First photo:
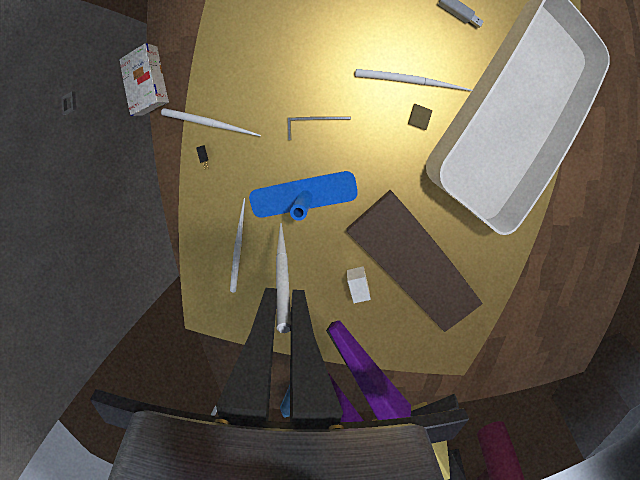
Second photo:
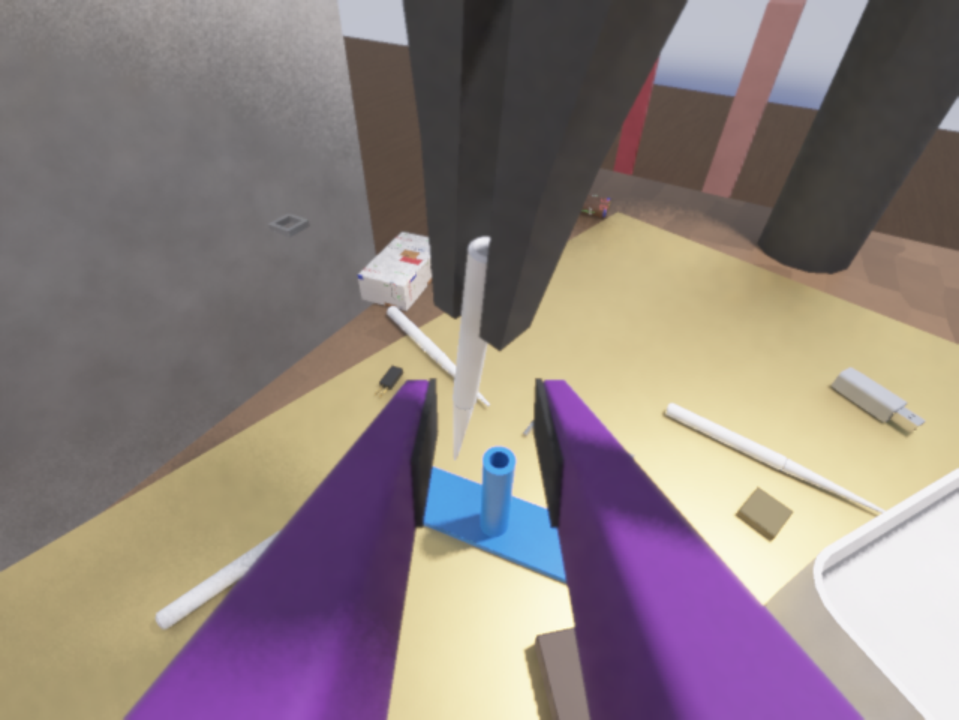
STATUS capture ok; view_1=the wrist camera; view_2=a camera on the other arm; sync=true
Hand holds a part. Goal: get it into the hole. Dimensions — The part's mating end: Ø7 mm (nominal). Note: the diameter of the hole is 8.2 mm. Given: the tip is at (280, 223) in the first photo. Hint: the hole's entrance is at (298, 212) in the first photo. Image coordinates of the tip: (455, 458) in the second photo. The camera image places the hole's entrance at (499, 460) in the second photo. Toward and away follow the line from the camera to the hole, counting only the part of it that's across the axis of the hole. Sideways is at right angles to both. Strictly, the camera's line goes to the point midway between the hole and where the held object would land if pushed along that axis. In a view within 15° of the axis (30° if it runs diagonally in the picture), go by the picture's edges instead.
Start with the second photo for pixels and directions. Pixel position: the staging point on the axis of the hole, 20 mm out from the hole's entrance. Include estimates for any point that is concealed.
(501, 428)
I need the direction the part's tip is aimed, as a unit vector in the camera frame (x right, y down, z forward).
[-0.10, 0.56, 0.82]
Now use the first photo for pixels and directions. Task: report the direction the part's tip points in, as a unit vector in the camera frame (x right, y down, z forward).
[-0.13, -0.50, 0.86]
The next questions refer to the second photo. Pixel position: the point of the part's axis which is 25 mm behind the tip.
(459, 432)
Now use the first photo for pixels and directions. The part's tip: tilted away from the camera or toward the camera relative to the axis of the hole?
Toward
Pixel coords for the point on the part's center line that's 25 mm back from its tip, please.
(281, 239)
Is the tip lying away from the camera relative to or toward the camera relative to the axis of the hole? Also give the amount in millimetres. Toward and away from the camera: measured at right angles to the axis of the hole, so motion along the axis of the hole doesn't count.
Away, 15.5 mm
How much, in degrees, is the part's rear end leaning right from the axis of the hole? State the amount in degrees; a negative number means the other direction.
14
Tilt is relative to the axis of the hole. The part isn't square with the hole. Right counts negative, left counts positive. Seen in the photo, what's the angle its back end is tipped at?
-14°
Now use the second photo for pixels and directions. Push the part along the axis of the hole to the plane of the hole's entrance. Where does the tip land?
(455, 459)
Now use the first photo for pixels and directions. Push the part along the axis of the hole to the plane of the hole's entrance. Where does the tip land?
(281, 223)
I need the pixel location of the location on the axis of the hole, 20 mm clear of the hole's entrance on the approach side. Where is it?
(294, 220)
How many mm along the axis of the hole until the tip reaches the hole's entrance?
0.3 mm
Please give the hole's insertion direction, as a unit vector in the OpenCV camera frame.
[0.07, -0.38, 0.92]
